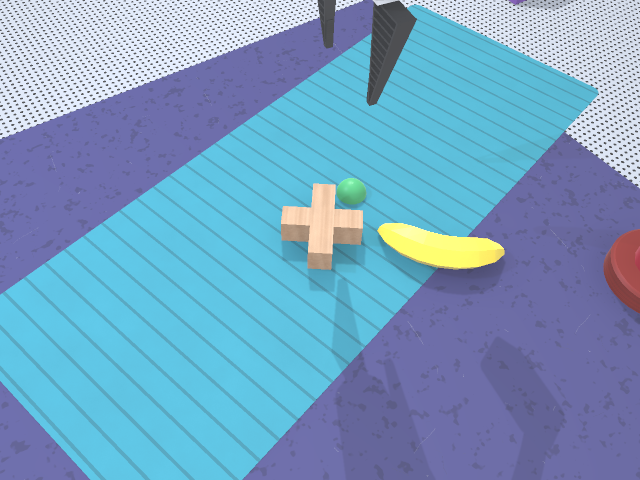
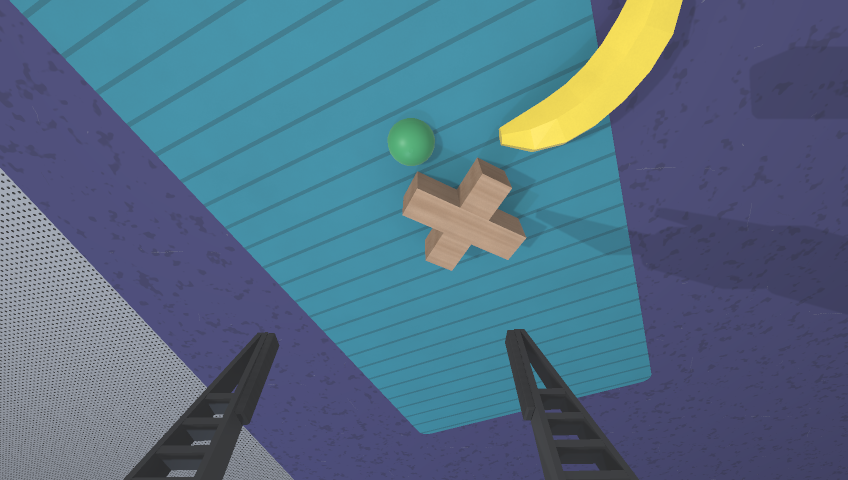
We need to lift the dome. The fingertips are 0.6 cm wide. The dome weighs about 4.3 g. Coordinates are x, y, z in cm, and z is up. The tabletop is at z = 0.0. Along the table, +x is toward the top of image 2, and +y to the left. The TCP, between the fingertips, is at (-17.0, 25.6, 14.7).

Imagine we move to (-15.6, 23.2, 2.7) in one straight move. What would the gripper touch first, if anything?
Nothing
